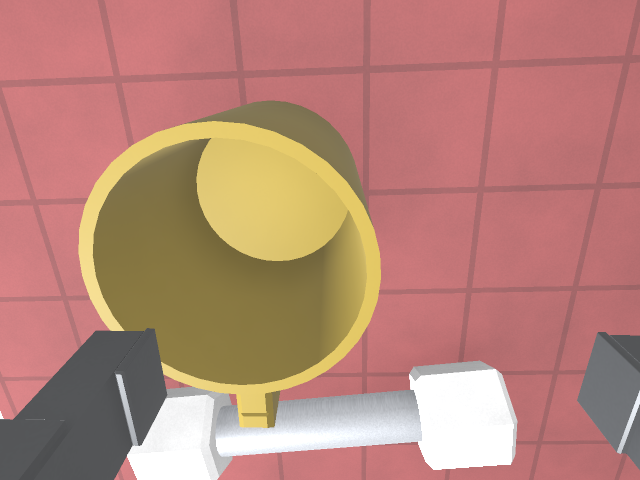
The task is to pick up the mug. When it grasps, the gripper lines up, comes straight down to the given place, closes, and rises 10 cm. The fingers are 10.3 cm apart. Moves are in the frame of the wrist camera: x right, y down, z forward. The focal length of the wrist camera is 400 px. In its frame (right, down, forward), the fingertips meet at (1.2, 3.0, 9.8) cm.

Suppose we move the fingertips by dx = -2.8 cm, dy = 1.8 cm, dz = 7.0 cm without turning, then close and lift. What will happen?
It's held firmly, and lifts cleanly.

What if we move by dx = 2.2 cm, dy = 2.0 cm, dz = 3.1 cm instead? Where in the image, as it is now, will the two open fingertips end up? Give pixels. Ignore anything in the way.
(268, 394) and (591, 398)

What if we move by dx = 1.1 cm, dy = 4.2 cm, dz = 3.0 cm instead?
(233, 462) and (556, 468)
